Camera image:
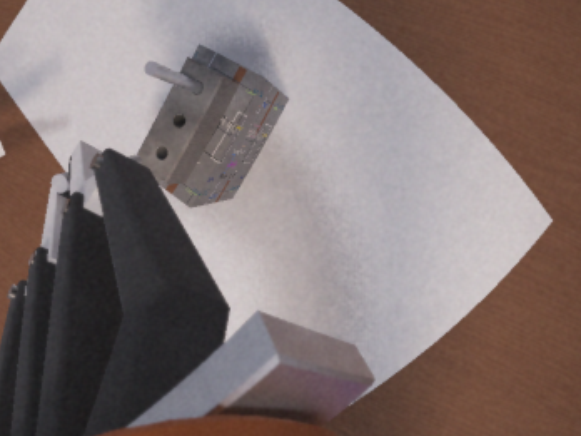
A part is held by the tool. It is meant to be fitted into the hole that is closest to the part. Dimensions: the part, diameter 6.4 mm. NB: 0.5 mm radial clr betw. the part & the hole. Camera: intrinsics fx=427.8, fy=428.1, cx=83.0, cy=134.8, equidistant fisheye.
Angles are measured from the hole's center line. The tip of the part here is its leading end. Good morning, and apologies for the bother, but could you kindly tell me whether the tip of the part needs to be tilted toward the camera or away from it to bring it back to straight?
Toward

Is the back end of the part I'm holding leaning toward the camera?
Yes.

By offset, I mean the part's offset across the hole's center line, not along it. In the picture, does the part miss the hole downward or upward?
It misses downward in the picture.

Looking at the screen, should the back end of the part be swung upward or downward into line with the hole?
upward

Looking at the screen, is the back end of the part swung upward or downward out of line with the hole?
downward
